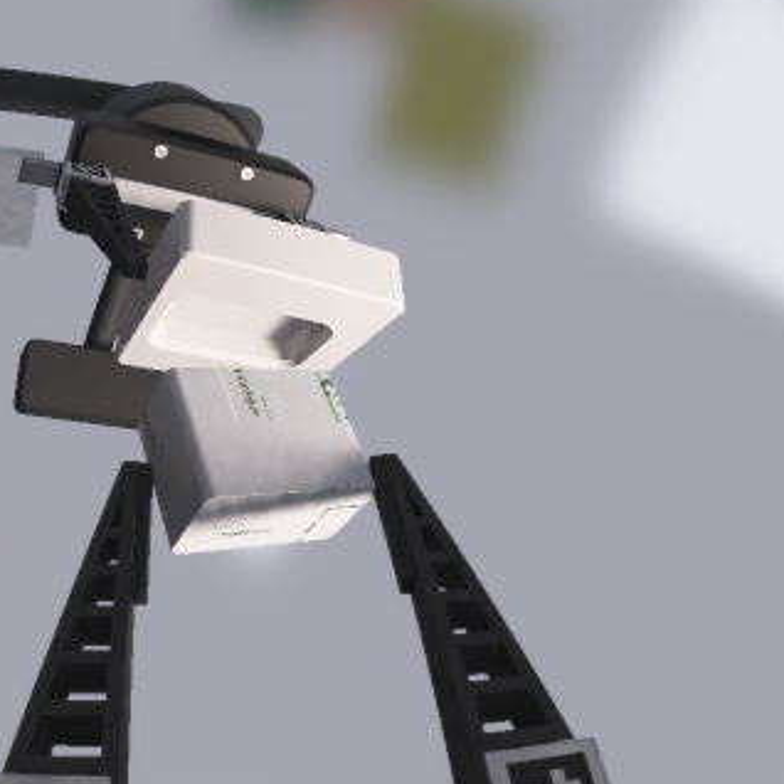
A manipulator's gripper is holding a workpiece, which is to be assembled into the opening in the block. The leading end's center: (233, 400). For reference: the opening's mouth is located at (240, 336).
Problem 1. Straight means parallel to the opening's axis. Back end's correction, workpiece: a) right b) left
b

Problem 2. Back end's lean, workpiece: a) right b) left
a

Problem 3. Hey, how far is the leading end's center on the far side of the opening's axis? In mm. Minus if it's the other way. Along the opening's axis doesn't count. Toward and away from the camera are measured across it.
-34.2

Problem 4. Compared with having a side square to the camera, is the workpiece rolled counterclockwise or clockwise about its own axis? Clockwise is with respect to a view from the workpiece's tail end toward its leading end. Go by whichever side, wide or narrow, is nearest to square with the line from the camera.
Clockwise

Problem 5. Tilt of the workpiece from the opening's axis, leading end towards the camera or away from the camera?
Away

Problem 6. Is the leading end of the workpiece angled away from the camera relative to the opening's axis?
Yes

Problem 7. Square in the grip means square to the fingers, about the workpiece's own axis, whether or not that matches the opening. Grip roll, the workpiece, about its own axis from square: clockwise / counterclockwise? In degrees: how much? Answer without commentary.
Clockwise, 22°

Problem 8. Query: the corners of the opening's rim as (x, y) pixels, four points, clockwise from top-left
(182, 297), (332, 329), (288, 368), (151, 343)

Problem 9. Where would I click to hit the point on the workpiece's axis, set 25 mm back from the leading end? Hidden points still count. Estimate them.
(271, 506)

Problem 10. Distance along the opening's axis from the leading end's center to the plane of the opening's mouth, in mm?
34.0 mm

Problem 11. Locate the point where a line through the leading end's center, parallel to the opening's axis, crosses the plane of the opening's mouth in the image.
(231, 263)
